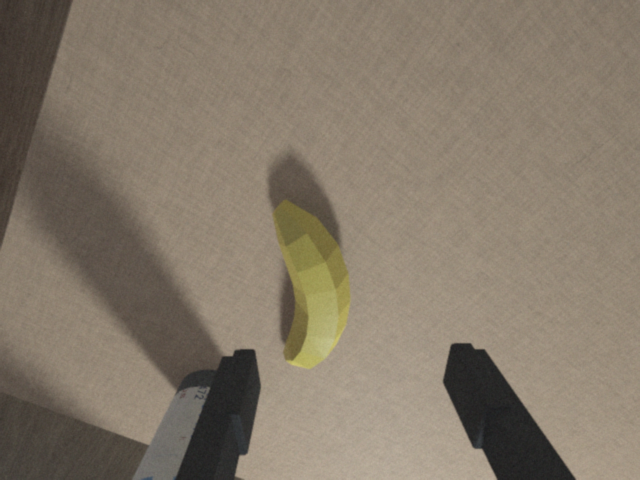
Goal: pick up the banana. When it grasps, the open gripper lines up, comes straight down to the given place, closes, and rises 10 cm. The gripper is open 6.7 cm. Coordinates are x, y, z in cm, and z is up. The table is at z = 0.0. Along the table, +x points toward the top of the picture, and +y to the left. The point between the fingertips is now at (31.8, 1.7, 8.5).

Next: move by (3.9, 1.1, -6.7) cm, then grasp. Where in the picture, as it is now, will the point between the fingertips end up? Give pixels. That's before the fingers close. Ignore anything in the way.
(319, 204)

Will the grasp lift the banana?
No

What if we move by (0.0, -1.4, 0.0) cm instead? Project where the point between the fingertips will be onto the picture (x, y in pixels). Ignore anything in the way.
(392, 365)

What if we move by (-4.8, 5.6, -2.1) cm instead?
(229, 401)

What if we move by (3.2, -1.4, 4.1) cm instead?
(465, 424)

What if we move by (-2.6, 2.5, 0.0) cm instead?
(286, 413)

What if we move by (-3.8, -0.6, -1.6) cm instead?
(357, 396)

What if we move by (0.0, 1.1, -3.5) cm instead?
(320, 304)

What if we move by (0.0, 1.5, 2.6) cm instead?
(308, 442)
